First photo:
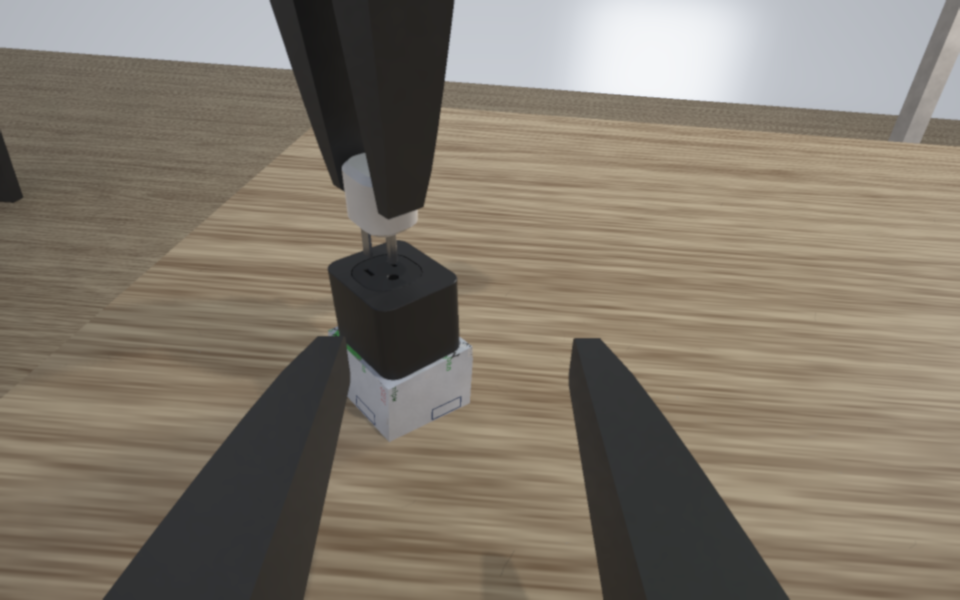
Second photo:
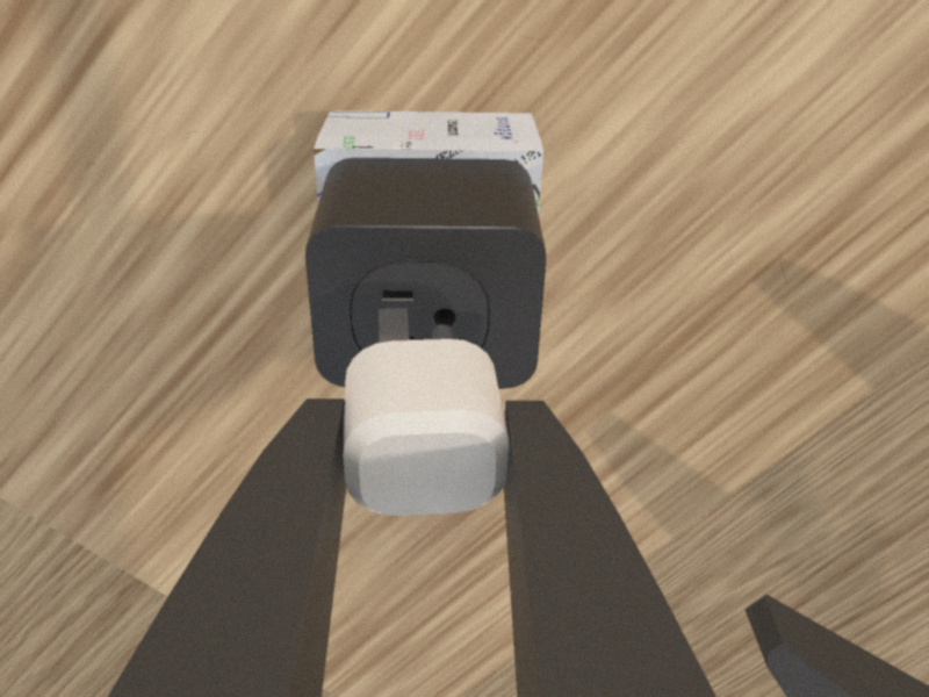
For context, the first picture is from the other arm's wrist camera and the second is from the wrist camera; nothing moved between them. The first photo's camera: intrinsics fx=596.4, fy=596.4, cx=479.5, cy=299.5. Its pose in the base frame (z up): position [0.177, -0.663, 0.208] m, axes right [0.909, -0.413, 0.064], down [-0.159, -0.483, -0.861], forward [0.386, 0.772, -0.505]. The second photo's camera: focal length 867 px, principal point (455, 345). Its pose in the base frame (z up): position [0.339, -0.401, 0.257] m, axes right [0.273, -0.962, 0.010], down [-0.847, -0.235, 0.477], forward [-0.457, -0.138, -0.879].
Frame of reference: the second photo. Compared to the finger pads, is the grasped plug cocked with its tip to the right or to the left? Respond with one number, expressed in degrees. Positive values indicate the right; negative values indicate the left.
-4
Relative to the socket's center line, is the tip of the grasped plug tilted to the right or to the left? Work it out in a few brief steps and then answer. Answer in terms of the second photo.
Tip at (415, 333)
30 mm back along its center line: (423, 417)
If it were straight, that would be at (411, 415)
The difference has a component of 11.6 px to the right
At about 5.0 px/mm, that's 11.6 / 5.0 = 2.3 mm
Its tail end leans asin(2.3 / 30) = 4° that way, so its tip points to the left
Answer: Left
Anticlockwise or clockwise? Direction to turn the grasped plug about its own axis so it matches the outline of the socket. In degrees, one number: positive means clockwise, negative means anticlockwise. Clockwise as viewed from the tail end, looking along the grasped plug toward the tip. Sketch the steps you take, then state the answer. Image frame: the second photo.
Across its tip, its midline runs from (379, 334) to (451, 331)
Matched to the socket, that would run from (379, 334) to (451, 331)
So it's rolled about 0°
Answer: 0
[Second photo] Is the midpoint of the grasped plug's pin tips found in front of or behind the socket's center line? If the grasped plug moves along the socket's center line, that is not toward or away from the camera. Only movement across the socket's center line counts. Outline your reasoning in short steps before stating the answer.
The second photo: tip at (415, 333), socket at (419, 318)
The first photo: tip at (385, 256), socket at (386, 271)
Let g be the gap along the axis, d the offset away from the second photo's camera, and s the offset to the right in the second photo
s ≈ -0.8 mm
In the second photo it looks 3.3 mm out along the axis: 0.54 g + 0.84 d = 3.3
In the first photo it looks 7.0 mm out along the axis: 0.86 g - 0.22 d - 0.46 s = 7.0
Solving: g = 7.5 mm, d = -0.9 mm
Answer: In front
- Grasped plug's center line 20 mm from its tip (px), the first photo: (382, 219)
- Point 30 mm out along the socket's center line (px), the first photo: (380, 214)
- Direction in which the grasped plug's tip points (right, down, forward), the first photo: [-0.03, 0.79, 0.61]
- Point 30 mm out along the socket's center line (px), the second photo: (416, 396)
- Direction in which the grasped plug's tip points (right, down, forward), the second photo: [-0.08, -0.57, 0.82]
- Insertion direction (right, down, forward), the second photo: [-0.01, -0.56, 0.83]
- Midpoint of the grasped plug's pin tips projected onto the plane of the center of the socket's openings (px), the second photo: (416, 315)
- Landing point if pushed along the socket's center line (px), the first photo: (387, 270)
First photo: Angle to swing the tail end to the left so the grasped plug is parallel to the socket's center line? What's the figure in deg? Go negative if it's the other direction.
1
